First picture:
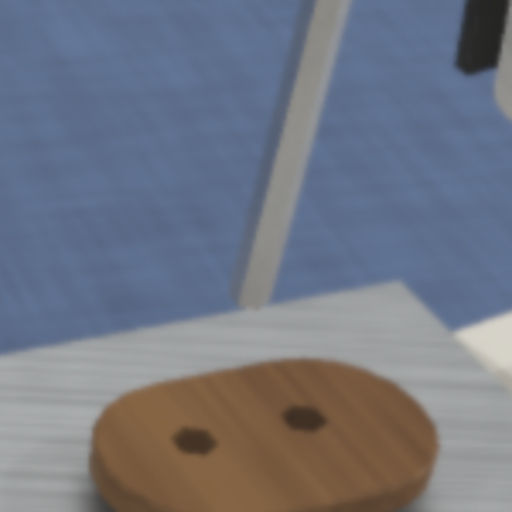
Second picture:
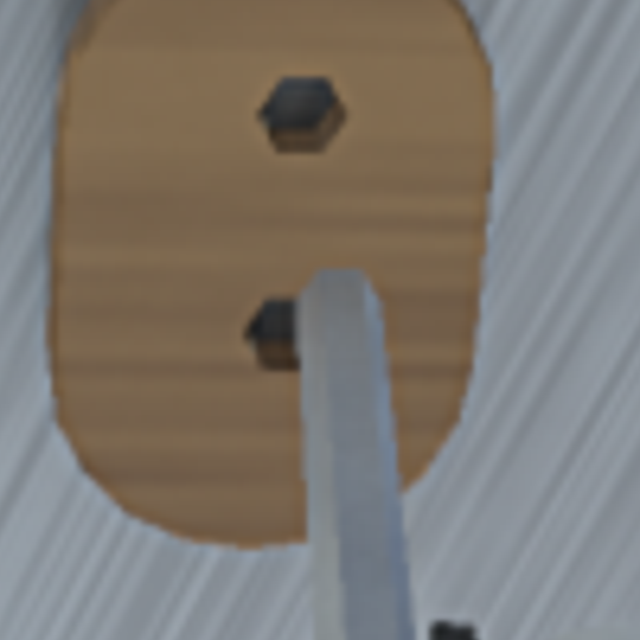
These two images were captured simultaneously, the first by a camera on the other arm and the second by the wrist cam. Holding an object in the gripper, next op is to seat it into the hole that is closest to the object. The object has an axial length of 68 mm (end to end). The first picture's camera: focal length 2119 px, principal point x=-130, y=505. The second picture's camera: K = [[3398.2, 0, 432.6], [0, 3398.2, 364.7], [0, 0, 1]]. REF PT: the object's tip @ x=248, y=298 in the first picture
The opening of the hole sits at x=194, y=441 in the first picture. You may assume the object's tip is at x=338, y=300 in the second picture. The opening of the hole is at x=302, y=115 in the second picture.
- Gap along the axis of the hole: 16.5 mm
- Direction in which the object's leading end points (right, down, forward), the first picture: [-0.08, 0.71, 0.70]
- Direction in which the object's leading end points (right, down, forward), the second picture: [-0.06, -0.42, 0.90]
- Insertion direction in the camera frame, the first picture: [-0.05, 0.77, 0.63]
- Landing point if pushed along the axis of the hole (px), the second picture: x=298, y=171
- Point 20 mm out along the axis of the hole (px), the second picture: x=352, y=270
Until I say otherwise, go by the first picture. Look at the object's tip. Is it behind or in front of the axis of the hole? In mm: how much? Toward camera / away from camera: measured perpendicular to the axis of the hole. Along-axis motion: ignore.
Behind, 1.8 mm
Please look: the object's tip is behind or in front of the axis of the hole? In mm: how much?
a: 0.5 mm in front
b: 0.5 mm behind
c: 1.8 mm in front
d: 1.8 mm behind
d
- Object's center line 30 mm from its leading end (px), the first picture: x=319, y=27
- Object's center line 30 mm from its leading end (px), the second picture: x=362, y=601
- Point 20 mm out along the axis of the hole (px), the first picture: x=225, y=273
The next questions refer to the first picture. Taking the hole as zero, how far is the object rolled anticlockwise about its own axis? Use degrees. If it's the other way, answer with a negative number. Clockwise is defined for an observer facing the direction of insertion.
0.8
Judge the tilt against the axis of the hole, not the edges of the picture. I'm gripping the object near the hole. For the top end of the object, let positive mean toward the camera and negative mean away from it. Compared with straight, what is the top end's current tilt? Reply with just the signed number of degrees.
4.7
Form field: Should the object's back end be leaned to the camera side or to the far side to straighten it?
The back end should be leaned 4.7° to the far side.
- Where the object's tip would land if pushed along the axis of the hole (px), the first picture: x=222, y=435
